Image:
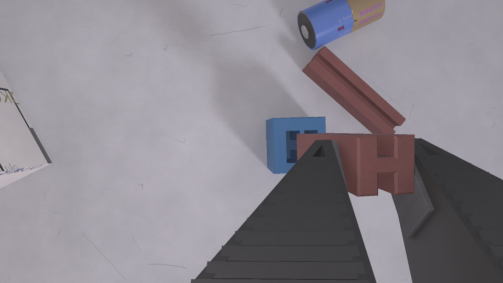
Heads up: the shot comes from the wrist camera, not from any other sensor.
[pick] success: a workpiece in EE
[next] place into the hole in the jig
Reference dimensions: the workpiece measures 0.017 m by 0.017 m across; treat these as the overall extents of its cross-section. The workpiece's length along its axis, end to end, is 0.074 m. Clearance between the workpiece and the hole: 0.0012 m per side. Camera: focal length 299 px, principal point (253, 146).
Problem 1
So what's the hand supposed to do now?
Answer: It's lined up and straight, so slide it straight in.
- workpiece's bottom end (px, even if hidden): (312, 149)
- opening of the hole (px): (302, 146)
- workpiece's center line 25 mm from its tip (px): (328, 152)
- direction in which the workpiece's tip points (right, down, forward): [-0.09, -0.05, 0.99]
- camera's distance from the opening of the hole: 18.1 cm
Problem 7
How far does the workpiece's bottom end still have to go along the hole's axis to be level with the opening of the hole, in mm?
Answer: Unclear when looking along the axis: probably 12 to 32 mm. A side view would help.
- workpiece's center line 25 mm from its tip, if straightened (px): (328, 152)
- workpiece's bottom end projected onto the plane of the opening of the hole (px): (302, 147)
